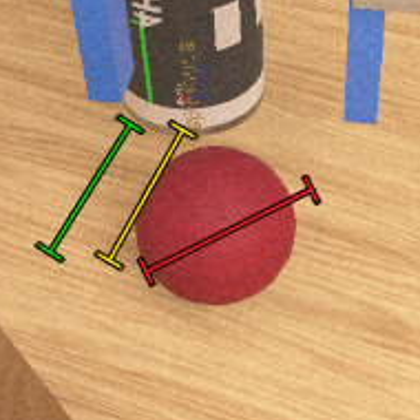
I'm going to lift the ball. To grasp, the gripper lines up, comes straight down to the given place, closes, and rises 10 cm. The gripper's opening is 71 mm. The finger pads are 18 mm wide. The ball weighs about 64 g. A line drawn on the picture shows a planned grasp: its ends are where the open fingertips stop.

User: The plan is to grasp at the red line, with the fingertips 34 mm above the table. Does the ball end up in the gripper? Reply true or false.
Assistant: true
